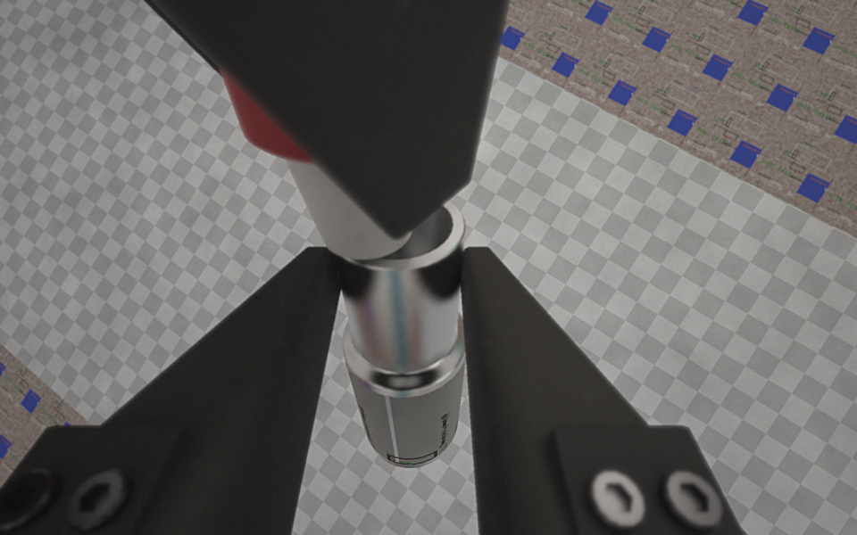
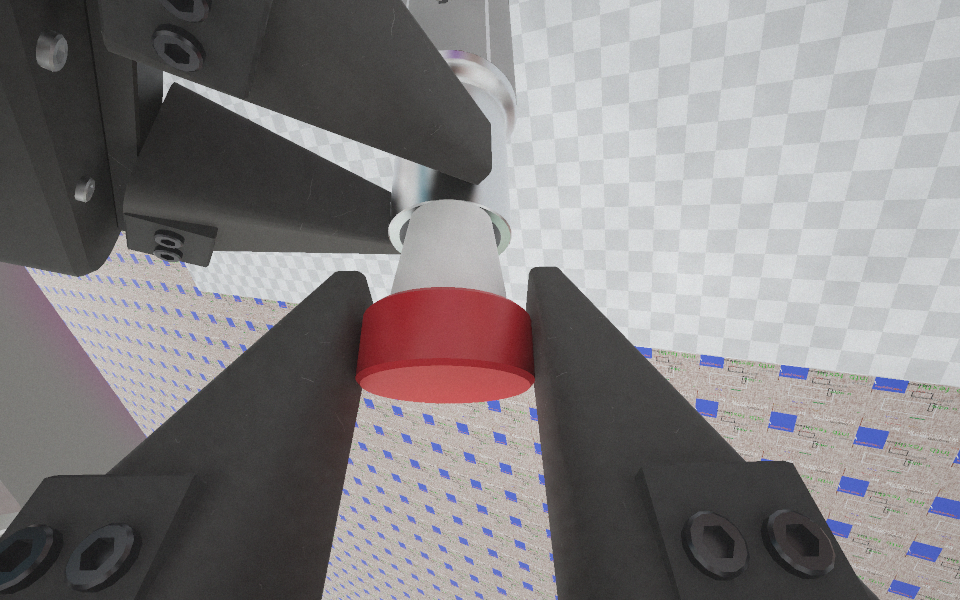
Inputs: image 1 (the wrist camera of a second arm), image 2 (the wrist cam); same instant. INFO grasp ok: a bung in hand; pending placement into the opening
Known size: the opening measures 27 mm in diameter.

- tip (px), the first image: (367, 229)
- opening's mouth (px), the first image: (397, 222)
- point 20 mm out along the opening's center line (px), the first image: (391, 142)
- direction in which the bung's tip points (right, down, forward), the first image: [0.00, 0.73, 0.69]
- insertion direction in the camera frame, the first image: [0.00, 0.73, 0.68]
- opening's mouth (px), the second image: (450, 239)
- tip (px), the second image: (451, 225)
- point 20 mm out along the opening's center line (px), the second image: (449, 308)
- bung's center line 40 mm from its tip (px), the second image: (446, 385)
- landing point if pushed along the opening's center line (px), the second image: (451, 222)
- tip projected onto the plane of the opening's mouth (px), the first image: (367, 232)
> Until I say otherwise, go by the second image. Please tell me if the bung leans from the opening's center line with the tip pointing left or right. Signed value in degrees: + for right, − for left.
1
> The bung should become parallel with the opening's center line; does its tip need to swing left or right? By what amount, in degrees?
left, 1°
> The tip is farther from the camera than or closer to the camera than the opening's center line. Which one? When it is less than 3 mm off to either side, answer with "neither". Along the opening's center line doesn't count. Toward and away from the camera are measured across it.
closer
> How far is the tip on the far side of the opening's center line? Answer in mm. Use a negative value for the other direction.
-7.7
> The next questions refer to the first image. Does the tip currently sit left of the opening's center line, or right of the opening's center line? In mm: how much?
left, 7.1 mm
